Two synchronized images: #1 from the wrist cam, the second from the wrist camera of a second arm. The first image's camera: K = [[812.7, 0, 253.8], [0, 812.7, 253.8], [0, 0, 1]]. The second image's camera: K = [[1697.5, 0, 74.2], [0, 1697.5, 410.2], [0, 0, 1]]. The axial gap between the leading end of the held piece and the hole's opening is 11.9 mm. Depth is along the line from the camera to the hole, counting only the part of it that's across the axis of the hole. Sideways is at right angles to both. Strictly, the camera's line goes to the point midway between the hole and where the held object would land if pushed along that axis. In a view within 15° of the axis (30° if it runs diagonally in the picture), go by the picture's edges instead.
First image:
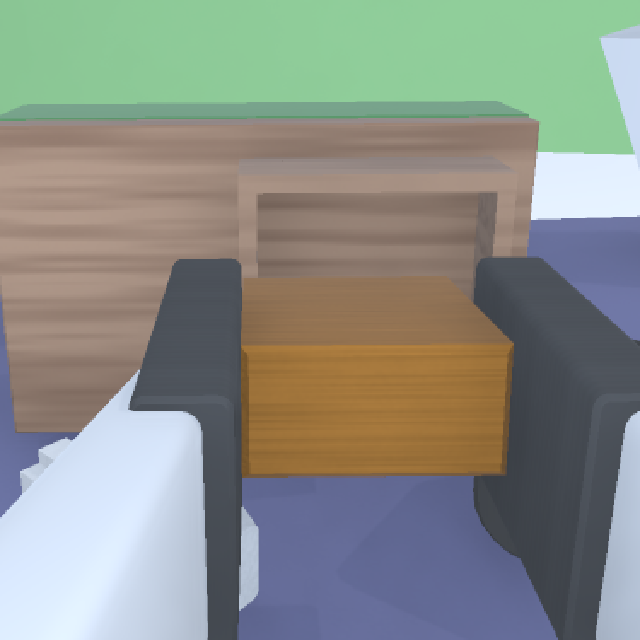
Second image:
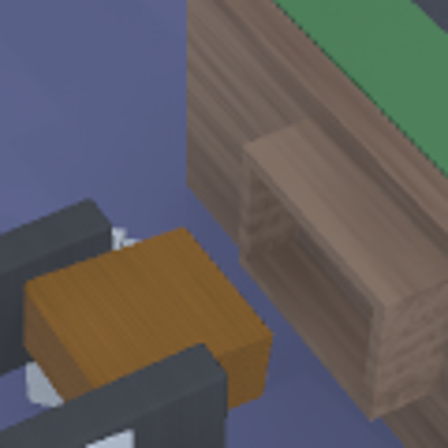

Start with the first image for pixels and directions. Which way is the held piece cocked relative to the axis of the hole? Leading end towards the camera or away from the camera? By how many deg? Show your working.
If it were straight, the held piece would be seen about 23° from end-on
It's seen about 18° from end-on
Its rear end leans 23 - 18 = 5° towards the camera, so its leading end points away from the camera
Final answer: 5° away

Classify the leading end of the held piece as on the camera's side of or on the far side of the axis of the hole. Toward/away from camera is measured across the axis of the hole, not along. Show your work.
The first image: leading end at (343, 326), hole at (374, 264)
The second image: leading end at (226, 309), hole at (306, 282)
Let g be the gap along the axis, d the offset away from the first image's camera, and s the offset to the right in the first image
s ≈ -7.5 mm
In the first image it looks 6.5 mm out along the axis: 0.34 g + 0.94 d + 0.08 s = 6.5
In the second image it looks 14.1 mm out along the axis: 0.92 g + 0.22 d - 0.33 s = 14.1
Solving: g = 11.9 mm, d = 3.3 mm
Final answer: Far side

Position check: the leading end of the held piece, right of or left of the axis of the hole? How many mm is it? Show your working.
Leading end at (343, 326), hole at (374, 264)
Gap along the axis ≈ 11.9 mm
Pushed straight in, it lands at (335, 298)
Its miss has a component of 47.8 px left
Scale that way ≈ 6.34 px/mm
Offset = 47.8 / 6.34 = 7.5 mm
Final answer: 7.5 mm left
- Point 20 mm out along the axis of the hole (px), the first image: (395, 310)
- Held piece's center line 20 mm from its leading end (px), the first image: (361, 374)
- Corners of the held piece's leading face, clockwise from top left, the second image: (189, 231), (273, 333), (264, 388), (183, 286)
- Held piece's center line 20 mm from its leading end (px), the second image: (125, 346)
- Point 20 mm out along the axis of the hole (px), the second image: (203, 327)
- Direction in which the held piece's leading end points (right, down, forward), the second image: [0.88, -0.34, 0.33]
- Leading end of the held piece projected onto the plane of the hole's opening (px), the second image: (285, 283)

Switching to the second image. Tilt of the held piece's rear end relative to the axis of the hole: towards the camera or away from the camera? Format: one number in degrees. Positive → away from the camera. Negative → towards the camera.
-4

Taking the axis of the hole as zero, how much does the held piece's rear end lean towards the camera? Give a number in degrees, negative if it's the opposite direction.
4
